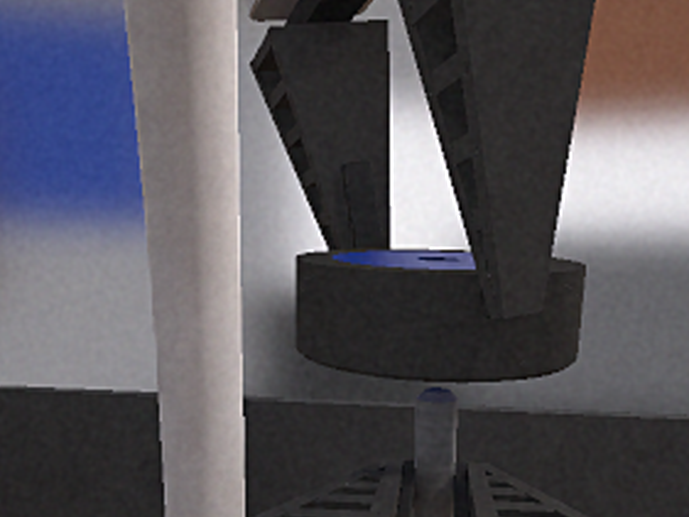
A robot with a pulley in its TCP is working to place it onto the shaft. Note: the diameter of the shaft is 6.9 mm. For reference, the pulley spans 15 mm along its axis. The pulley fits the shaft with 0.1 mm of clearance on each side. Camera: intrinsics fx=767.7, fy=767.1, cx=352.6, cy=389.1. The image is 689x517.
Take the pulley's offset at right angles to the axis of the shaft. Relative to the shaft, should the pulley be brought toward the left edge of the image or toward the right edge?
It should be brought toward the right edge.

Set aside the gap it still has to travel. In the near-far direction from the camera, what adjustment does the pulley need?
Move it nearer the camera.

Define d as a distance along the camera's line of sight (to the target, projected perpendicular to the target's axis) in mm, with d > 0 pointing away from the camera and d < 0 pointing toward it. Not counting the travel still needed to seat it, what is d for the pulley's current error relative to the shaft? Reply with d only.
3.3

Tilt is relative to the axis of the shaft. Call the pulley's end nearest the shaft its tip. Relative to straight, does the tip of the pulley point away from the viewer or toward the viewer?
away

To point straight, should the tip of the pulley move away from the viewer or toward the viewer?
toward

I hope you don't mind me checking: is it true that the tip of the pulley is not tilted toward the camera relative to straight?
Yes
